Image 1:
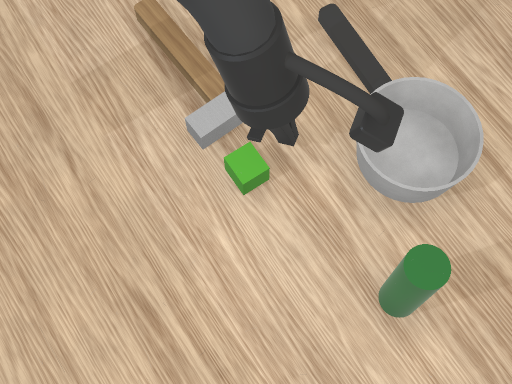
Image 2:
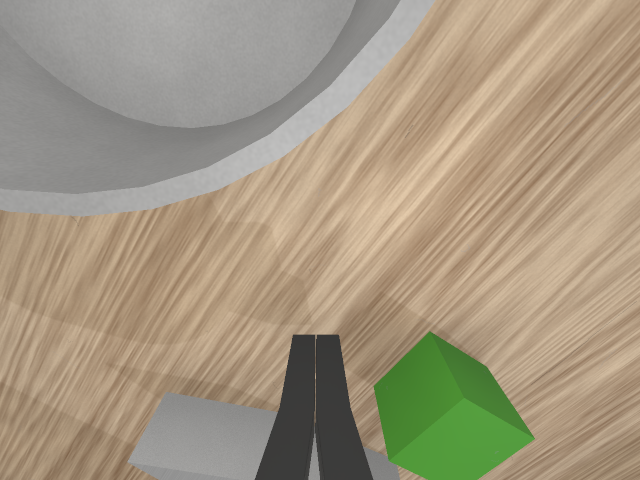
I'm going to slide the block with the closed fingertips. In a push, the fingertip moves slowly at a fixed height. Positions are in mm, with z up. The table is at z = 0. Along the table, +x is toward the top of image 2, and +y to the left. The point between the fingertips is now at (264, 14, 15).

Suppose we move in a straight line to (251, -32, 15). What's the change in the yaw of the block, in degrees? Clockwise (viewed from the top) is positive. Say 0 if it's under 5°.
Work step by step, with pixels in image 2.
The push goes from (315, 349) to (445, 378).
In image 2, it goes mostly right.
The center of mass is at (443, 408).
The push's line passes above the center of mass.
Pushing right, above the center of mass, turns it clockwise.
Answer: 21
